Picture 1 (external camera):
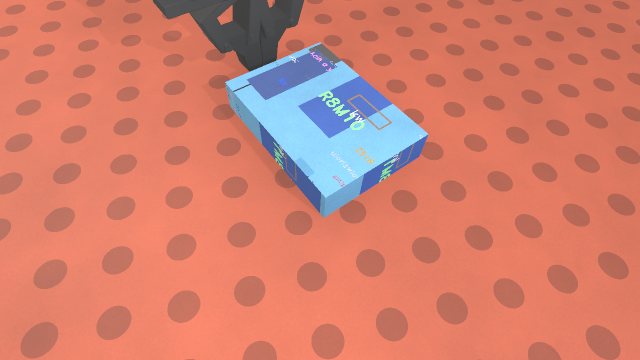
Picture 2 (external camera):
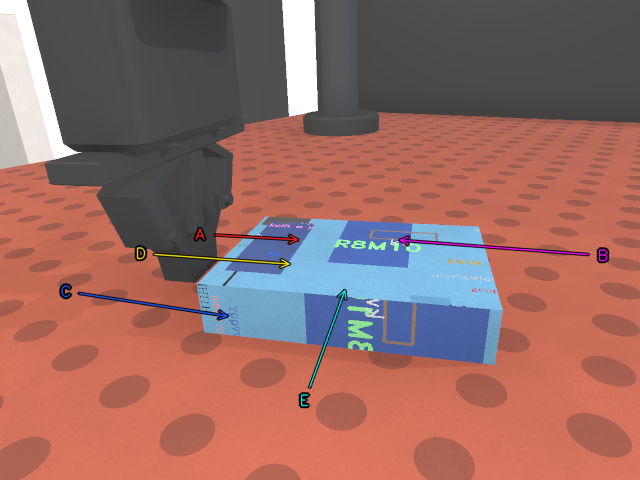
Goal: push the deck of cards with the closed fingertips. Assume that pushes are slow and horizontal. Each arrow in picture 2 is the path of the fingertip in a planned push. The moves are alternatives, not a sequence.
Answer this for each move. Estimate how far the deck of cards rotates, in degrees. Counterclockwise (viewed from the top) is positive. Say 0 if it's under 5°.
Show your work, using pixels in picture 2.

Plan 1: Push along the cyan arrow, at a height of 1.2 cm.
Center of mass: [354, 274]
Path: [309, 387] to [344, 290]
The line of the push goes through the center of mass.
That leaves almost no lever to turn it.
Answer: 0

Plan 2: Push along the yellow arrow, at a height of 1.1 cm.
Center of mass: [354, 274]
Path: [154, 254] to [288, 263]
The line of the push goes through the center of mass.
That leaves almost no lever to turn it.
Answer: 0
